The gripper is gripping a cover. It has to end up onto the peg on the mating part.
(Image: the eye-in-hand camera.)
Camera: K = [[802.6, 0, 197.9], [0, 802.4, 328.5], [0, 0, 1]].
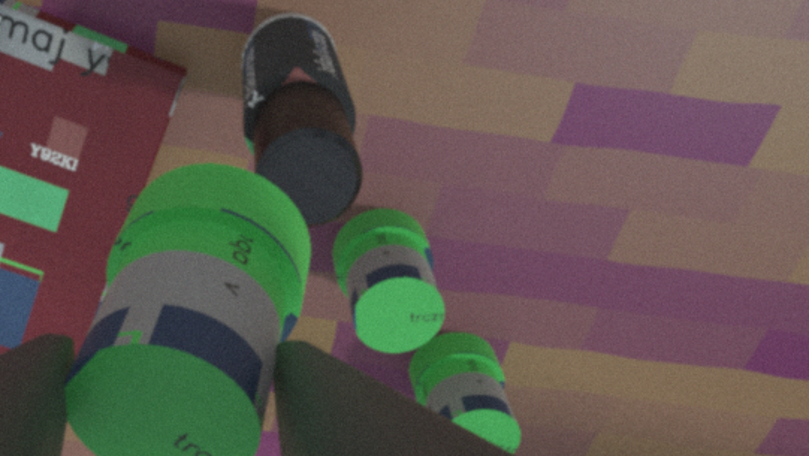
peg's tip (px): (308, 182)
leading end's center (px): (218, 244)
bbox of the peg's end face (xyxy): [261, 137, 356, 224]
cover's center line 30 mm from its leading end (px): (162, 412)
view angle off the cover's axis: 36°
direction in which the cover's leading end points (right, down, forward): [0.21, -0.64, 0.74]
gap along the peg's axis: 27.2 mm
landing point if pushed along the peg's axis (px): (222, 161)
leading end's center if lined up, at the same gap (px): (323, 268)

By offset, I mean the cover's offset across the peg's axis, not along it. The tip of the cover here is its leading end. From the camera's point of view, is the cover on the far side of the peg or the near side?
The near side

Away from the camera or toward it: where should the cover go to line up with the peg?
Away from it

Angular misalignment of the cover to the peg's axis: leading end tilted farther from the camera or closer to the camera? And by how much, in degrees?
closer, 6°
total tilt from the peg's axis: 11°
